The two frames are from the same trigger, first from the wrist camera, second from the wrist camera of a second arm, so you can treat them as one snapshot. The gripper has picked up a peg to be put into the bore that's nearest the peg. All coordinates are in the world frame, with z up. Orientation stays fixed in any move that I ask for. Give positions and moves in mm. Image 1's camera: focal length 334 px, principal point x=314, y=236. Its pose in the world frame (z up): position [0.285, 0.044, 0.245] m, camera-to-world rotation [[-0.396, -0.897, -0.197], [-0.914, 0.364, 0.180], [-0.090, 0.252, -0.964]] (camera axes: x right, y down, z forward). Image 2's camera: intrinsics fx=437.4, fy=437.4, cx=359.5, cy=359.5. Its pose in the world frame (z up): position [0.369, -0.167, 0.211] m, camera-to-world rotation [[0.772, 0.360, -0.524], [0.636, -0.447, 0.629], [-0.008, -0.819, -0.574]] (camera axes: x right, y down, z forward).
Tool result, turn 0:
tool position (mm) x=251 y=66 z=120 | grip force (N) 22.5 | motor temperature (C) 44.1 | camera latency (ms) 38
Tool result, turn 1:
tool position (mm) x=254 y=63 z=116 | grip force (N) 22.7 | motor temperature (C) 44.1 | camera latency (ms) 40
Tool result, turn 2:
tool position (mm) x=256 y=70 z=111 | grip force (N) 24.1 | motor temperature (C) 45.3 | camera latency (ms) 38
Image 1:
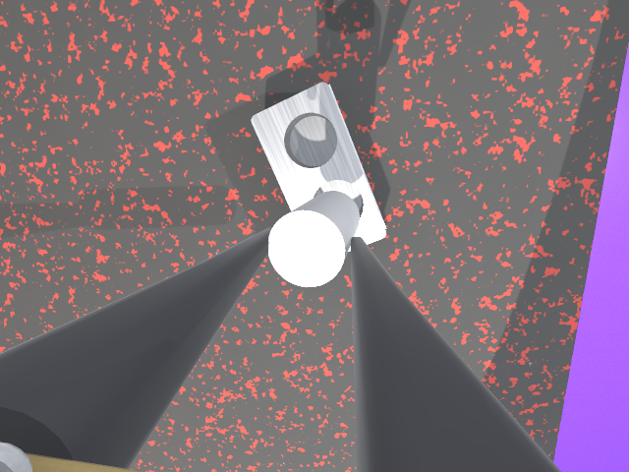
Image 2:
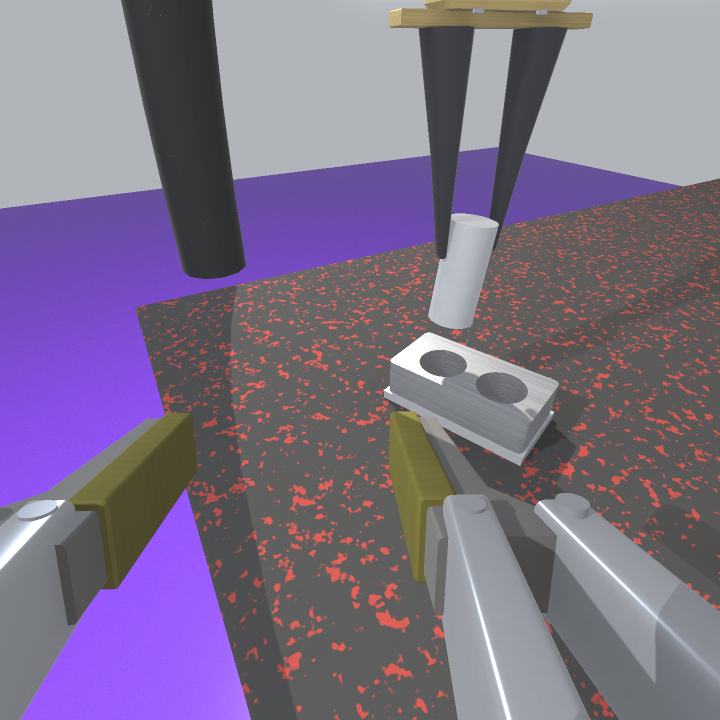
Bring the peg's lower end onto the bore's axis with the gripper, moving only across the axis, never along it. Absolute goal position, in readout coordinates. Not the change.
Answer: x=256 y=68 z=111
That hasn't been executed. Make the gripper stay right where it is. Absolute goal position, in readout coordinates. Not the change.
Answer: x=256 y=70 z=111
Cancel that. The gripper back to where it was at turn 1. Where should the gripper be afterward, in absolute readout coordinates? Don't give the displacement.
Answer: x=254 y=63 z=116
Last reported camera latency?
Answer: 38 ms
